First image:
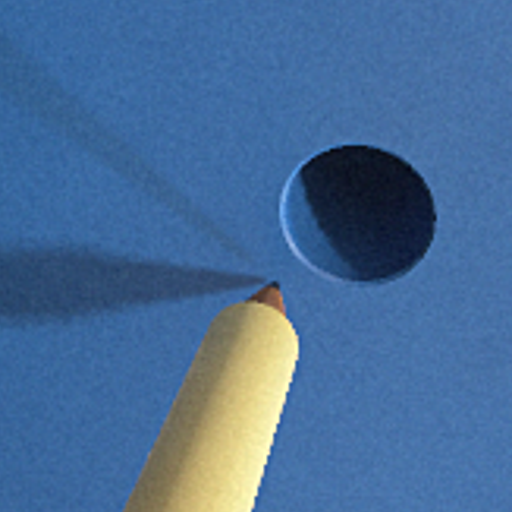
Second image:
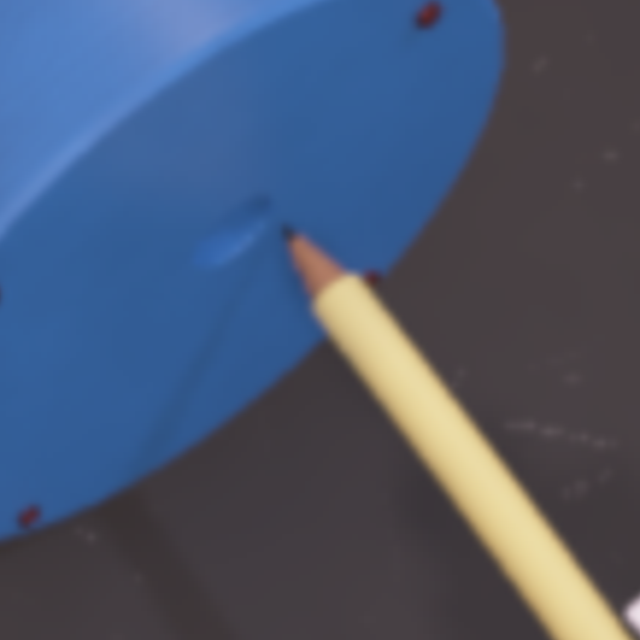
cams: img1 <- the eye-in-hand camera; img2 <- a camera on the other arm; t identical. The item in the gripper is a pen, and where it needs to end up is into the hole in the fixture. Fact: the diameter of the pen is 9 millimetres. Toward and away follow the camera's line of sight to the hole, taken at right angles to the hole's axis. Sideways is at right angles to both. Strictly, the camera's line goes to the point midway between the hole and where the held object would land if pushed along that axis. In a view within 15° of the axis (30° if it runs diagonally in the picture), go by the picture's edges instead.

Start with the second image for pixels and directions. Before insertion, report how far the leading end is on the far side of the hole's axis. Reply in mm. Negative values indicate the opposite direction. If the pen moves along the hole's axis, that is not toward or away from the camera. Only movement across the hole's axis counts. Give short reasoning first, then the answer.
The second image: leading end at [282, 225], hole at [233, 232]
The first image: leading end at [274, 284], hole at [357, 216]
Let g be the gap along the axis, d the offset away from the second image's camera, and s the offset to the right in the second image
s ≈ 6.7 mm
In the second image it looks 4.6 mm out along the axis: 0.93 g + 0.38 d - 0.01 s = 4.6
In the first image it looks -6.5 mm across the axis (right is positive): -0.93 d + 0.36 s = -6.5
Solving: g = 1.1 mm, d = 9.6 mm
So: 9.6
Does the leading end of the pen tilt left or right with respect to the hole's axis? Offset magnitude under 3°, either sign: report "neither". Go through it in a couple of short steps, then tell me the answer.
Leading end at [282, 225]
50 mm back along its center line: [461, 461]
If it were straight, that would be at [481, 447]
The difference has a component of 24.0 px left
At about 6.35 px/mm, that's 24.0 / 6.35 = 3.8 mm
Its rear end leans asin(3.8 / 50) = 4° that way, so its leading end points right
So: Right
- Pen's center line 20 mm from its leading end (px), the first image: [243, 366]
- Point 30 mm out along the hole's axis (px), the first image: [317, 361]
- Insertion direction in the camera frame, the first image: [0.19, -0.36, 0.91]
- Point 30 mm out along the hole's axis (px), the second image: [353, 366]
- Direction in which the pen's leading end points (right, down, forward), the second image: [-0.53, -0.79, 0.31]
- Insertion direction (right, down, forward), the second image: [-0.60, -0.74, 0.29]
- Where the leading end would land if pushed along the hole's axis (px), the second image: [278, 220]
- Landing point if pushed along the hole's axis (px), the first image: [276, 279]
